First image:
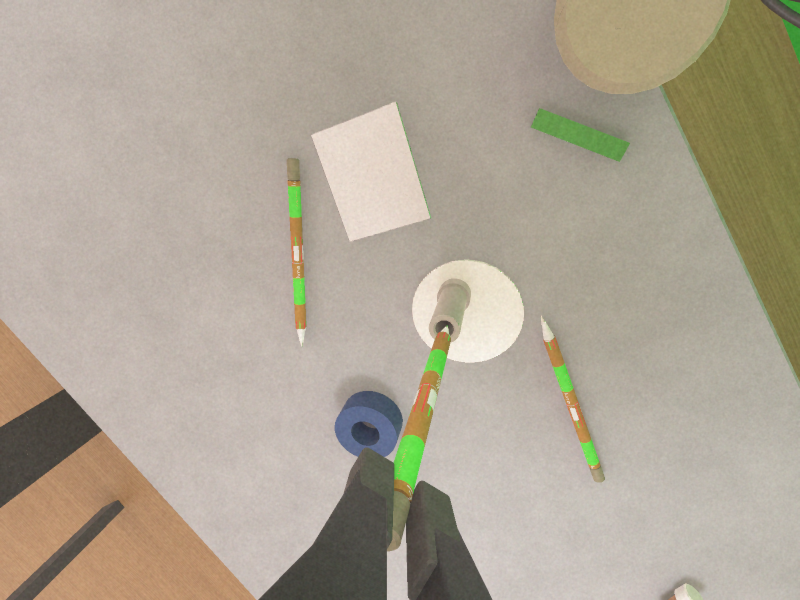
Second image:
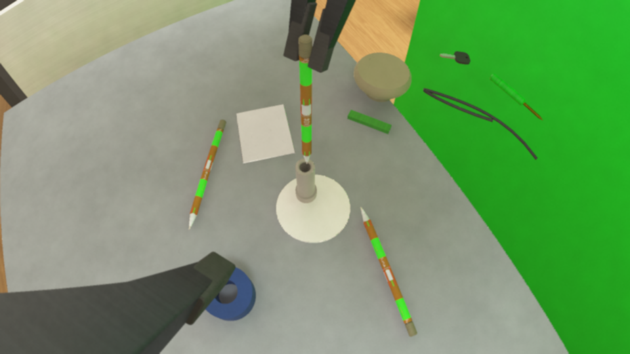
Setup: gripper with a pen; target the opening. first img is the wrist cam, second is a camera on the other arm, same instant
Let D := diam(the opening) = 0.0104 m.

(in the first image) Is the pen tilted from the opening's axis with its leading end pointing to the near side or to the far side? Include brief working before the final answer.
Leading end at (446, 326)
50 mm back along its center line: (434, 370)
If it were straight, that would be at (433, 374)
The difference has a component of 4.0 px to the near side
At about 1.94 px/mm, that's 4.0 / 1.94 = 2.1 mm
Its tail end leans asin(2.1 / 50) = 2° that way, so its leading end points to the far side
Final answer: far side
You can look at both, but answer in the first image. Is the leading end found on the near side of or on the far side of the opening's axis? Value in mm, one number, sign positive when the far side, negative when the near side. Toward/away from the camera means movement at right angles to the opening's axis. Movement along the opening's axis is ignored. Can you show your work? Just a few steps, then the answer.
The first image: leading end at (446, 326), opening at (444, 329)
The second image: leading end at (306, 163), opening at (305, 166)
Let g be the gap along the axis, d the offset away from the first image's camera, and s the offset to the right in the first image
s ≈ 0.9 mm
In the first image it looks -2.2 mm out along the axis: 0.45 g + 0.89 d = -2.2
In the second image it looks 2.9 mm out along the axis: 0.5 g - 0.81 d - 0.31 s = 2.9
Solving: g = 1.3 mm, d = -3.1 mm
Final answer: -3.1
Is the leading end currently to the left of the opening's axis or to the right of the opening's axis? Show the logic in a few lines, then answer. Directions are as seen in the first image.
Leading end at (446, 326), opening at (444, 329)
Gap along the axis ≈ 1.3 mm
Pushed straight in, it lands at (447, 325)
Its miss has a component of 1.6 px right
Scale that way ≈ 1.83 px/mm
Offset = 1.6 / 1.83 = 0.9 mm
Final answer: right
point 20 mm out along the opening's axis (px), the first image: (439, 346)
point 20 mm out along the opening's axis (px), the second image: (304, 154)
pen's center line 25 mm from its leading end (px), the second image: (306, 147)
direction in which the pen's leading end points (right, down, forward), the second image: [-0.01, 0.51, 0.86]
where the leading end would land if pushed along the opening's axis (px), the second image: (307, 164)
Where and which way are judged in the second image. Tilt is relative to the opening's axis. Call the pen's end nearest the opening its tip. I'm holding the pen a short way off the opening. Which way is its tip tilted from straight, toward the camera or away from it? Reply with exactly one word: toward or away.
toward
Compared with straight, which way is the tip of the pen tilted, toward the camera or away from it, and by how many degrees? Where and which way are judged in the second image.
Toward the camera, 2°
